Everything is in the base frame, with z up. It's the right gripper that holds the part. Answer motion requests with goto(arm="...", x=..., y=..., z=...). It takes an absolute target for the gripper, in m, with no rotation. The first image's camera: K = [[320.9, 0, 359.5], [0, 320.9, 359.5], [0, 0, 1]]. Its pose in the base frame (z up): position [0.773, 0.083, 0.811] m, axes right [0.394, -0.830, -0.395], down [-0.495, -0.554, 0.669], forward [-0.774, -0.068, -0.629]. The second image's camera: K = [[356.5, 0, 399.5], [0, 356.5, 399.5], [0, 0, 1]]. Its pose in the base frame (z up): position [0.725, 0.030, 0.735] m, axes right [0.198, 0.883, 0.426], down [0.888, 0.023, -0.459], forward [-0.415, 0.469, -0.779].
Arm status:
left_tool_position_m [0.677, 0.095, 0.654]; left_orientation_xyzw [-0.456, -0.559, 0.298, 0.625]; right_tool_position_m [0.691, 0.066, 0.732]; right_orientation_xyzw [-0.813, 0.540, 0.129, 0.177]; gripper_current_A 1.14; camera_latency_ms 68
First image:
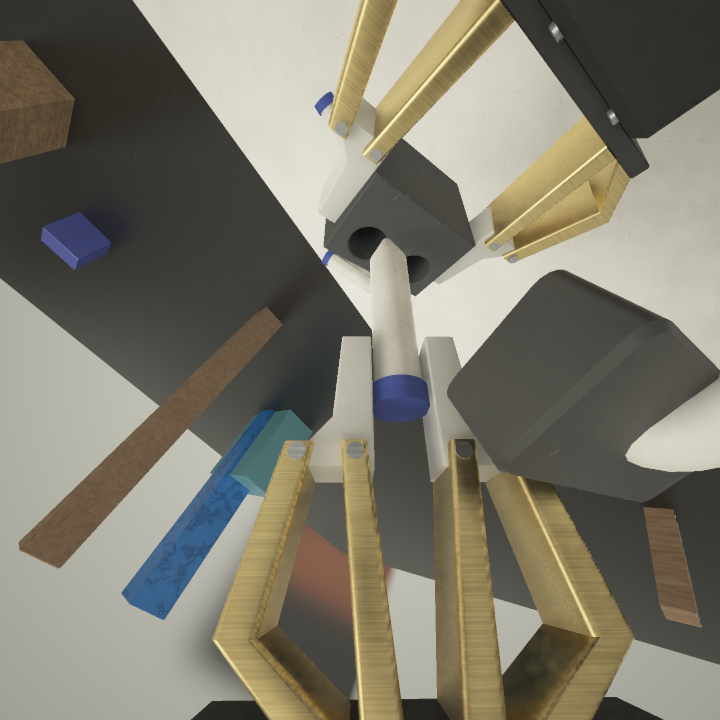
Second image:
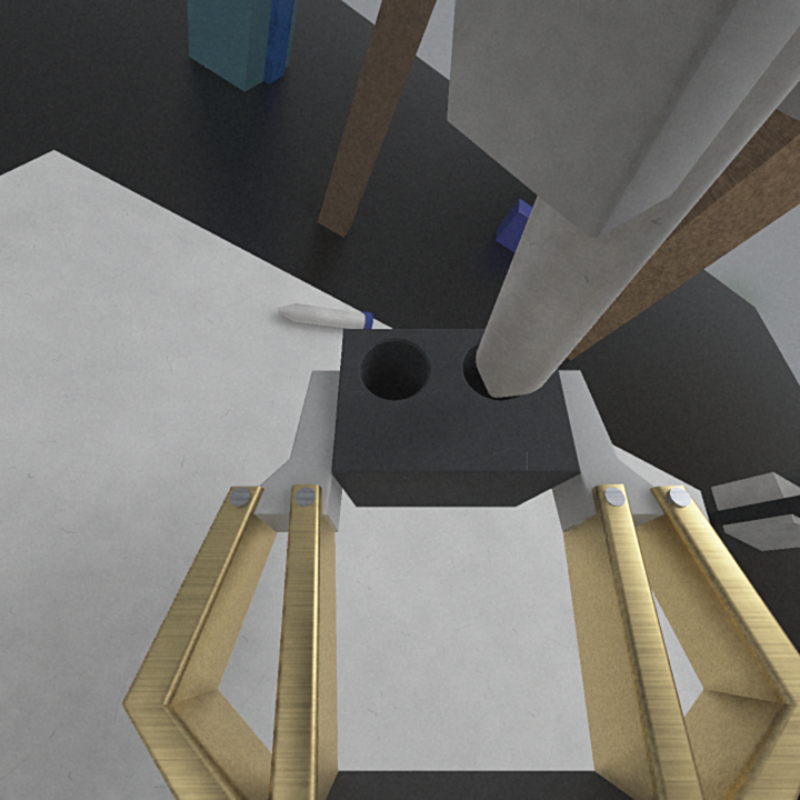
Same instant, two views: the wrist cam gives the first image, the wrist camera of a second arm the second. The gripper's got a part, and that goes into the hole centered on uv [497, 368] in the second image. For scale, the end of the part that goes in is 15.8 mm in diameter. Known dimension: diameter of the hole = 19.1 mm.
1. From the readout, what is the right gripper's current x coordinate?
0.691
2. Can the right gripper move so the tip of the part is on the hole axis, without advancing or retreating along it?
goto(arm="right", x=0.682, y=0.070, z=0.734)
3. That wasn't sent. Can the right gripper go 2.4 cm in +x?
goto(arm="right", x=0.715, y=0.066, z=0.732)
